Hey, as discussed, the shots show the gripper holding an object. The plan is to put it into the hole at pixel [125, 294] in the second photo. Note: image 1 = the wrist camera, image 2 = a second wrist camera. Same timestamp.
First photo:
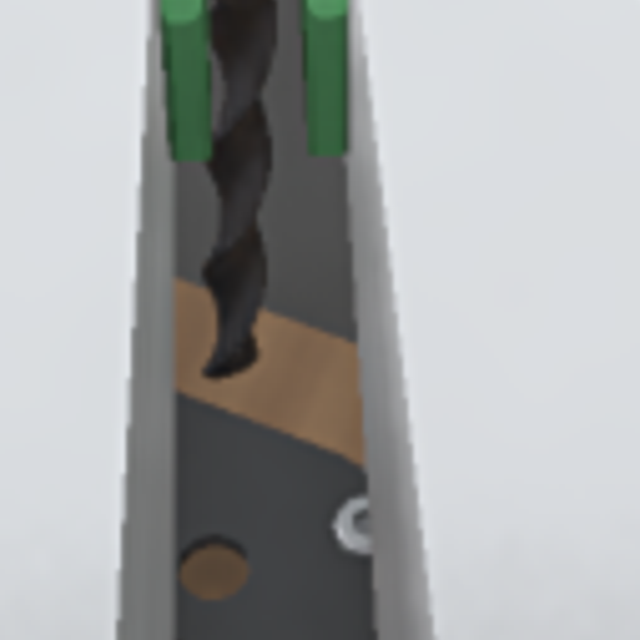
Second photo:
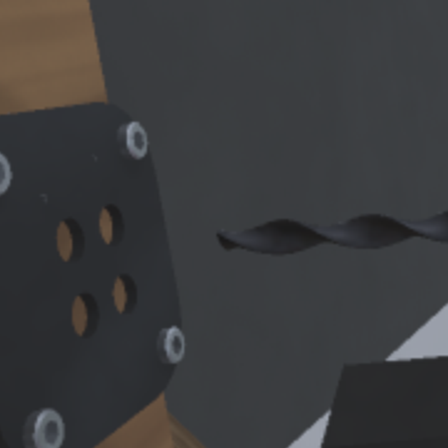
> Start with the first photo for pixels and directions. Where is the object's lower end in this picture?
(230, 364)
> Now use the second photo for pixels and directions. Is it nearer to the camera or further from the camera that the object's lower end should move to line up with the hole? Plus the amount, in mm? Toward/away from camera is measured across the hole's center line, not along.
9.8 mm nearer
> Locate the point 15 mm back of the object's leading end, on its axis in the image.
(335, 233)
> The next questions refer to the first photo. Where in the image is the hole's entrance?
(213, 566)
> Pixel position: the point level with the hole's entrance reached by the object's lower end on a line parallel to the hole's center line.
(234, 435)
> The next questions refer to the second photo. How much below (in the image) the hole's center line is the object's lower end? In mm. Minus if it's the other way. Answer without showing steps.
-5.5
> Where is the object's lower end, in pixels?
(224, 240)
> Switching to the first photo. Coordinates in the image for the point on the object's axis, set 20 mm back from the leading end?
(236, 177)
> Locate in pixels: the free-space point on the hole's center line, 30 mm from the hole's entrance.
(197, 288)
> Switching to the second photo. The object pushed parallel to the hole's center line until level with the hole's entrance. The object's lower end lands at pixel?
(162, 247)
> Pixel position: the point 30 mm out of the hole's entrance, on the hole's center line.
(365, 268)
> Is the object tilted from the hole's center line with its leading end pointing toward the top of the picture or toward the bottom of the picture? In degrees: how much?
3° up
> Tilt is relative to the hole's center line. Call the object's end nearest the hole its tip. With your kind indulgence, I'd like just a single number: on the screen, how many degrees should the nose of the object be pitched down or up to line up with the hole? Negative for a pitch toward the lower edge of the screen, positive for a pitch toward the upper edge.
-3°
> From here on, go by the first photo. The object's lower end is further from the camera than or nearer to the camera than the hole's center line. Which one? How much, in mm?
11.1 mm further
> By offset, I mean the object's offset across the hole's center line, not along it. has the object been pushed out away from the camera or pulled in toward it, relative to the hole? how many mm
pushed out away from the camera, 11.1 mm
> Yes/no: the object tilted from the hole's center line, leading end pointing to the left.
Yes
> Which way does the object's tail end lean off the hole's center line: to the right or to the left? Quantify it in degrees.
3° right
